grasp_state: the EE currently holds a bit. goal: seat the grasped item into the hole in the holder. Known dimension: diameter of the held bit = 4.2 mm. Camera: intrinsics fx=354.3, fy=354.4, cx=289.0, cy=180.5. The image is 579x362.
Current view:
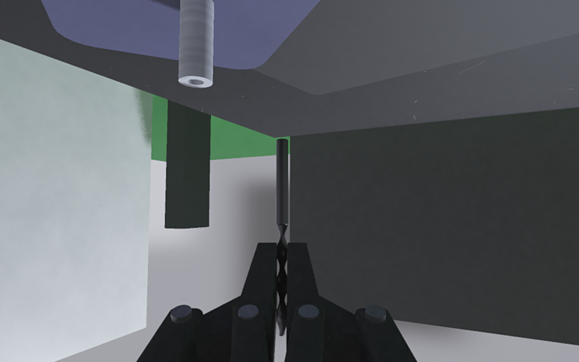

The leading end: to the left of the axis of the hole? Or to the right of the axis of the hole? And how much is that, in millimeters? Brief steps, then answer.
Leading end at (282, 139), hole at (195, 82)
Gap along the axis ≈ 10.6 mm
Pushed straight in, it lands at (282, 109)
Its miss has a component of 85.7 px right
Scale that way ≈ 3.28 px/mm
Offset = 85.7 / 3.28 = 26.1 mm
Answer: right, 26.1 mm

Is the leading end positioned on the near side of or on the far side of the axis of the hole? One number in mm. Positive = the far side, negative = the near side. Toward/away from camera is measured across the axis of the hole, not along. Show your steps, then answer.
Leading end at (282, 139), hole at (195, 82)
Gap along the axis ≈ 10.6 mm
Pushed straight in, it lands at (282, 109)
Its miss has a component of 23.0 px to the far side
Scale that way ≈ 1.0 px/mm
Offset = 23.0 / 1.0 = 23.0 mm
Answer: 23.0

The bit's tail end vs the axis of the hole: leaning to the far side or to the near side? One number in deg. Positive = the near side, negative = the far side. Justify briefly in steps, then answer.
If it were straight, the bit would be seen about 79° from end-on
It's seen about 79° from end-on
Its tail end leans 79 - 79 = 0°
Answer: 0
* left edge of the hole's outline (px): (187, 81)
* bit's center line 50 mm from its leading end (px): (282, 288)
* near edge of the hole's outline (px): (194, 79)
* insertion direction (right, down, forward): [0.00, -1.00, 0.07]
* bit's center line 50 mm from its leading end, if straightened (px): (282, 288)
